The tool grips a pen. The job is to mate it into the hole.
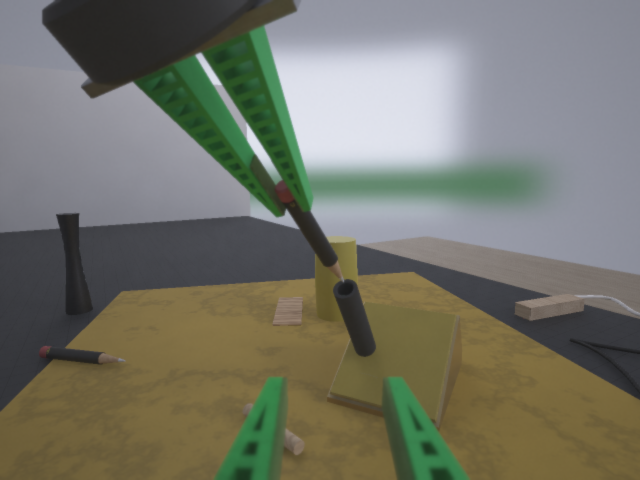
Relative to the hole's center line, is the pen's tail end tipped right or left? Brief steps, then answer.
Leading end at (343, 281)
50 mm back along its center line: (311, 231)
If it were straight, that would be at (322, 222)
The difference has a component of 13.3 px left
At about 1.79 px/mm, that's 13.3 / 1.79 = 7.4 mm
Its tail end leans asin(7.4 / 50) = 9° that way, so its leading end points right
Answer: Left

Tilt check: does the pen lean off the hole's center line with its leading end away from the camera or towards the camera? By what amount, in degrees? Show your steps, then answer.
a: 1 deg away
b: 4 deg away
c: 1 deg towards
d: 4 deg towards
If it were straight, the pen would be seen about 45° from end-on
It's seen about 41° from end-on
Its tail end leans 45 - 41 = 4° towards the camera, so its leading end points away from the camera
Answer: b

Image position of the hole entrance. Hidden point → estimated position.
(345, 288)

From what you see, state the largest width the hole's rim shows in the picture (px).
17

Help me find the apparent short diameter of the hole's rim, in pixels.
12

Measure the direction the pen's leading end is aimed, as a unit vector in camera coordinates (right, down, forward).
[0.39, 0.63, 0.67]

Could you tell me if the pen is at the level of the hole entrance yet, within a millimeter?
No

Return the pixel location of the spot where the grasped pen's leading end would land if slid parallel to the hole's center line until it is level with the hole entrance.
(345, 287)

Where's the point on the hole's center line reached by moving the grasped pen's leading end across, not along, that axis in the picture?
(343, 282)
